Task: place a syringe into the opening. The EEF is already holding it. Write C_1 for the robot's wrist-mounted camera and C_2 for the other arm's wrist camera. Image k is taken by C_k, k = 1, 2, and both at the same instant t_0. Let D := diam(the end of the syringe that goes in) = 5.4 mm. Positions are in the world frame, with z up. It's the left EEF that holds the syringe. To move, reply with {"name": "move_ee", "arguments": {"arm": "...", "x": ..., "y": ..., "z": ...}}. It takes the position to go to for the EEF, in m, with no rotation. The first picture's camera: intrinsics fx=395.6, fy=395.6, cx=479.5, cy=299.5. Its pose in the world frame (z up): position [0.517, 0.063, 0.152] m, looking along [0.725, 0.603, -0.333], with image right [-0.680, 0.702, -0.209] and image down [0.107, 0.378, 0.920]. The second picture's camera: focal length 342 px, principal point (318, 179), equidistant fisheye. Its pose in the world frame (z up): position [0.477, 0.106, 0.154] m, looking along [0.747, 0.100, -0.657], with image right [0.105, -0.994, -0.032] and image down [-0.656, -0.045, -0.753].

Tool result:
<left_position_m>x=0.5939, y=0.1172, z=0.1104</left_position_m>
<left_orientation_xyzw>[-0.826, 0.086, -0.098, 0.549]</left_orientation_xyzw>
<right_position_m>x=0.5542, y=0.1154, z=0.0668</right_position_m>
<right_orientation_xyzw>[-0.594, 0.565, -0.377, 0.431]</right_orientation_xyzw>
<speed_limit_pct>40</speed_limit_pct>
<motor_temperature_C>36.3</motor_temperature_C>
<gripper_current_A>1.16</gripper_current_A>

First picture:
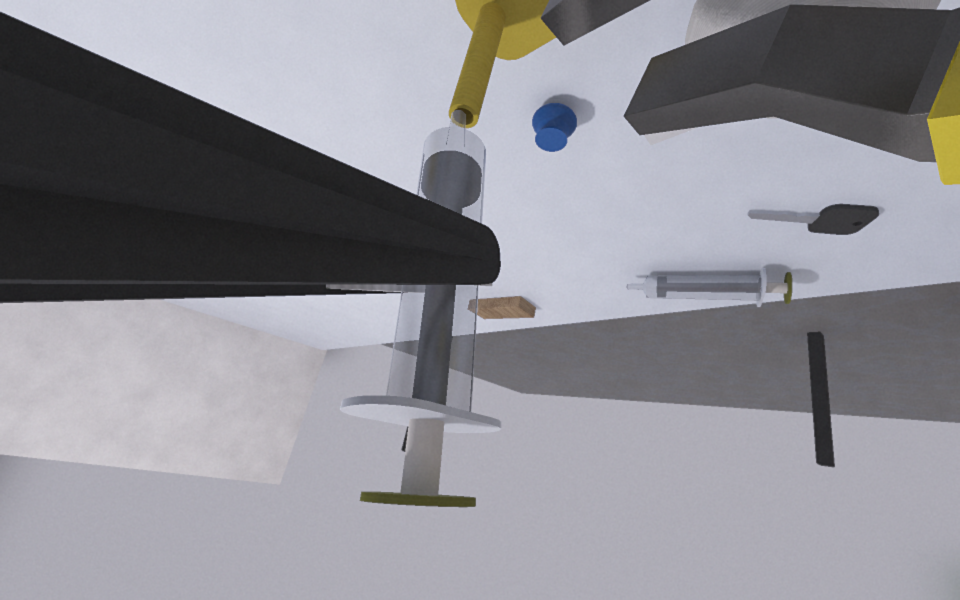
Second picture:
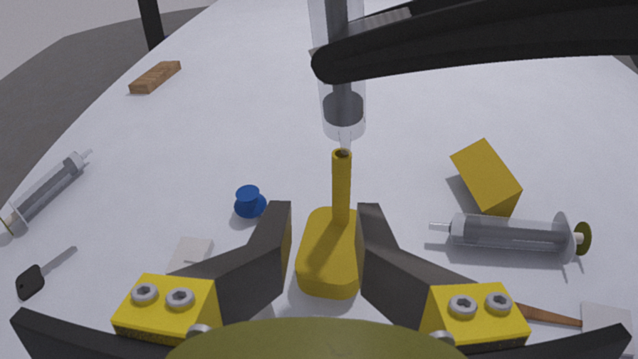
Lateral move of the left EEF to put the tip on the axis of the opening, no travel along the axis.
{"name": "move_ee", "arguments": {"arm": "left", "x": 0.5944, "y": 0.1191, "z": 0.1104}}
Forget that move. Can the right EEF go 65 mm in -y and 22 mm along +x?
{"name": "move_ee", "arguments": {"arm": "right", "x": 0.5762, "y": 0.0504, "z": 0.0668}}
